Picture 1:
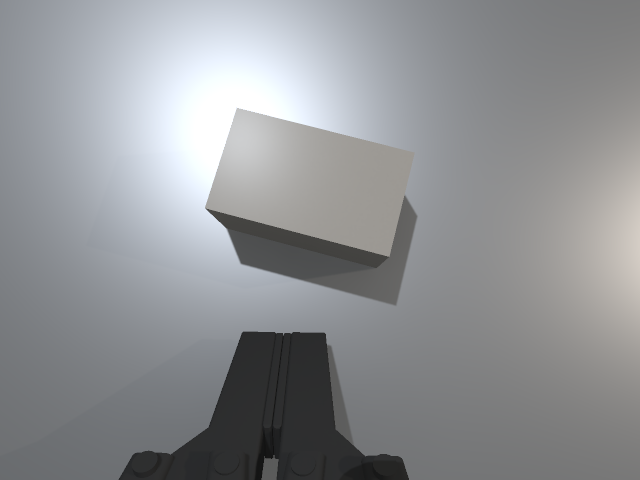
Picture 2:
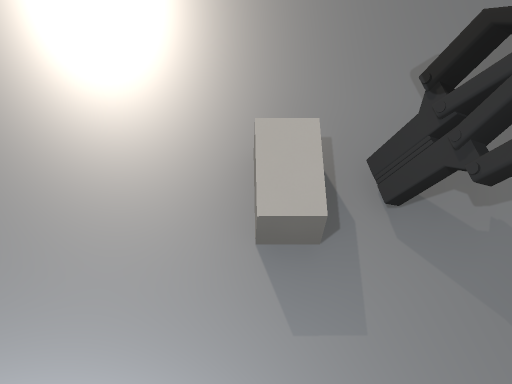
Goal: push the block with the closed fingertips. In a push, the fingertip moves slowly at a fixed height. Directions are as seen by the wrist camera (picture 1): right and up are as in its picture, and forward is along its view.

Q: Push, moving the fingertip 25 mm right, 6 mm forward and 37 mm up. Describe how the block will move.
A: It slides, and turns counterclockwise by about 35° (seen from above).
